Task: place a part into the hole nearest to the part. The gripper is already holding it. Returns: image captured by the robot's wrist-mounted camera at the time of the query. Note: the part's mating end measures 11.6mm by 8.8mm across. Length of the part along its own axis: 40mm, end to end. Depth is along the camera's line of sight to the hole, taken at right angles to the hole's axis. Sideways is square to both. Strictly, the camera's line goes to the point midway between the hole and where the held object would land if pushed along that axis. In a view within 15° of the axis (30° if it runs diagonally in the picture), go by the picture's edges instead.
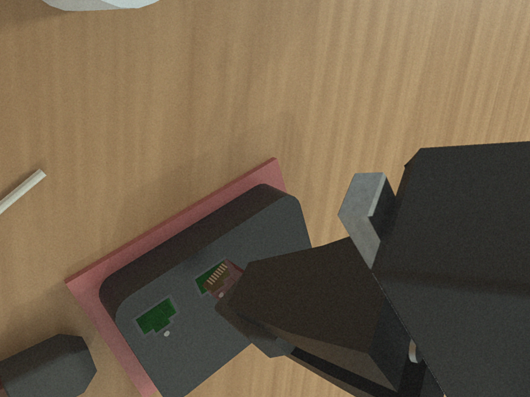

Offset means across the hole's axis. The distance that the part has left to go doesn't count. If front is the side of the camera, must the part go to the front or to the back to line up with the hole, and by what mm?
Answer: To the back, 6 mm.

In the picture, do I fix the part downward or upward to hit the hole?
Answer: Fix it downward in the picture.

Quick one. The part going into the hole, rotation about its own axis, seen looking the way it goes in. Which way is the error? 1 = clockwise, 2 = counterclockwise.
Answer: 2

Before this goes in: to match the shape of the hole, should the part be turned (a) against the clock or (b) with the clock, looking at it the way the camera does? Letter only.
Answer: b
